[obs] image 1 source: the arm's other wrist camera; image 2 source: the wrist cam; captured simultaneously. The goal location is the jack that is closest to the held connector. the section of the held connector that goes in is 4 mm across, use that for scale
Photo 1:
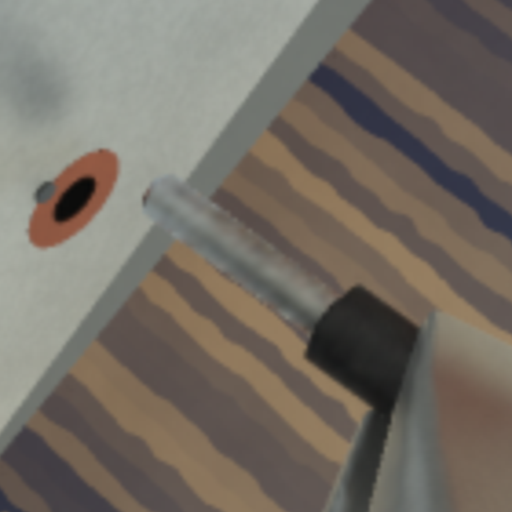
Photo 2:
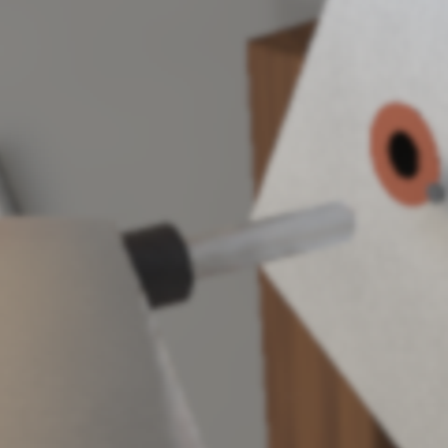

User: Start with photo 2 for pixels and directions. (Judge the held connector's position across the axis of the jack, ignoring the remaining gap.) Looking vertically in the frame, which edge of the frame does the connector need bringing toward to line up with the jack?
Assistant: The top edge

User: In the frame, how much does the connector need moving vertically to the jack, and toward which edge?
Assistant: 4.3 mm, toward the top edge

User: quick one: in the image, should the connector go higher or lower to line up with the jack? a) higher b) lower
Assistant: a

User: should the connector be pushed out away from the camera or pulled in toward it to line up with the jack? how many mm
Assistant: pulled in toward the camera, 3.0 mm

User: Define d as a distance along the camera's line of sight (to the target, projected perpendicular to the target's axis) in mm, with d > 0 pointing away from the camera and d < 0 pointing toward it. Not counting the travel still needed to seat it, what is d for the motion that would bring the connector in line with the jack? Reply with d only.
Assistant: -3.0

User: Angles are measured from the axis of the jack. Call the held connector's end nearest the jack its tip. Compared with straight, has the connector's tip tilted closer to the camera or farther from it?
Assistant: Closer to the camera.

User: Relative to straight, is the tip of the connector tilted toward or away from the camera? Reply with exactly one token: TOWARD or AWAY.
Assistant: TOWARD

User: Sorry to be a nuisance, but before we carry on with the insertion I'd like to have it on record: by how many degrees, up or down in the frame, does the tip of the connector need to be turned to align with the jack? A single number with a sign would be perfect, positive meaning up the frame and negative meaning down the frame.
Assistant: +3°
